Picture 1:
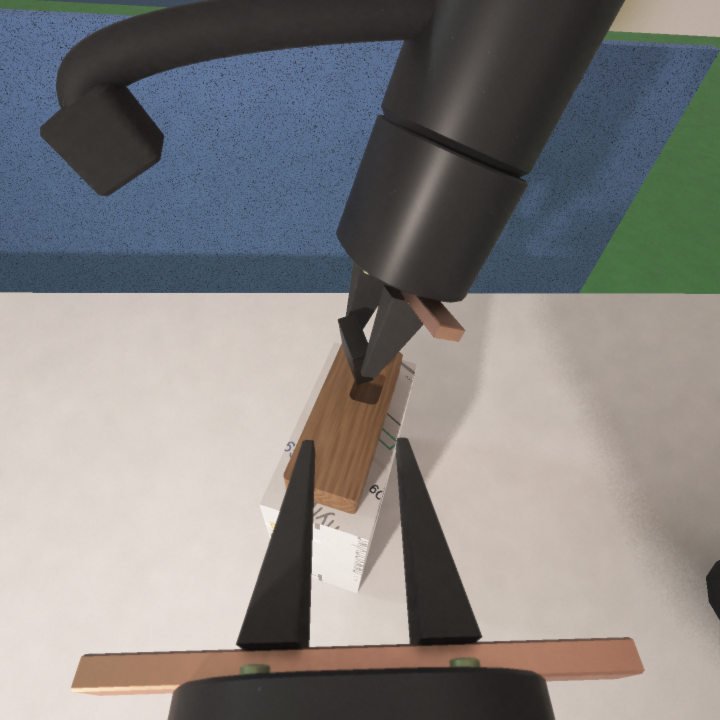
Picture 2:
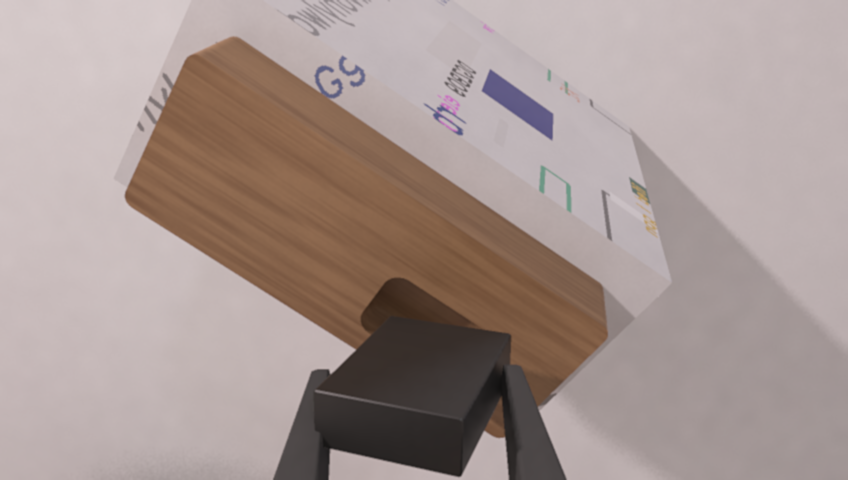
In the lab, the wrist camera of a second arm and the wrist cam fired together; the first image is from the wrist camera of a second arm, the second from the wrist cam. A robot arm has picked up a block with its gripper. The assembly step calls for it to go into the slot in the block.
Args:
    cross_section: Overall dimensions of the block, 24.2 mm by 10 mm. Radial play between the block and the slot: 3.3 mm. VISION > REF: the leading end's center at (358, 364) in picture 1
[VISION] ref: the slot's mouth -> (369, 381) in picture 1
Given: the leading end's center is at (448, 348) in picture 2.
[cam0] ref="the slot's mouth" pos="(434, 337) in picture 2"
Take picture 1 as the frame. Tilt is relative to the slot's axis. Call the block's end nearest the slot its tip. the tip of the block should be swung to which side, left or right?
left

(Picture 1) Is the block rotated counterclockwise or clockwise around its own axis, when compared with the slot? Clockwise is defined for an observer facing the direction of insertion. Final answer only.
Counterclockwise

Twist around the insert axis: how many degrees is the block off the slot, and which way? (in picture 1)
35°, counterclockwise

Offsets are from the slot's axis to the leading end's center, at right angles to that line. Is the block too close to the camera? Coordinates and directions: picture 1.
No.

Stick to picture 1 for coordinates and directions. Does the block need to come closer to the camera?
Yes.

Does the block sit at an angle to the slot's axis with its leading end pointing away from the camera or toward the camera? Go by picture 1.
Away

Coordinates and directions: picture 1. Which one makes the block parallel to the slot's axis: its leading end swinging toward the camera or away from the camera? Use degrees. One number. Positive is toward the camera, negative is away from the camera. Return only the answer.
13

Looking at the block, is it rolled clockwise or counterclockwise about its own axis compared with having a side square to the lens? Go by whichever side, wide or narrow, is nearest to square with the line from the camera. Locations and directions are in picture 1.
Counterclockwise
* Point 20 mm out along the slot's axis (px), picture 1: (372, 358)
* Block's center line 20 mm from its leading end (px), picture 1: (355, 346)
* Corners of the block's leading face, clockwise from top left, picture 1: (343, 349), (359, 343), (373, 380), (356, 385)
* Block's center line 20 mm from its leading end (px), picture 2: (411, 398)
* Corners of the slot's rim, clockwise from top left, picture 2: (393, 270), (517, 351), (472, 399), (353, 323)
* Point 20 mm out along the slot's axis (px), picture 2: (417, 399)
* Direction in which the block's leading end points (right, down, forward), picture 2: [0.34, -0.27, 0.90]
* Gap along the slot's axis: 11.6 mm
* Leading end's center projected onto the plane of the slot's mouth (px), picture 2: (456, 314)
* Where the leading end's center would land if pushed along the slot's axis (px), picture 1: (357, 377)
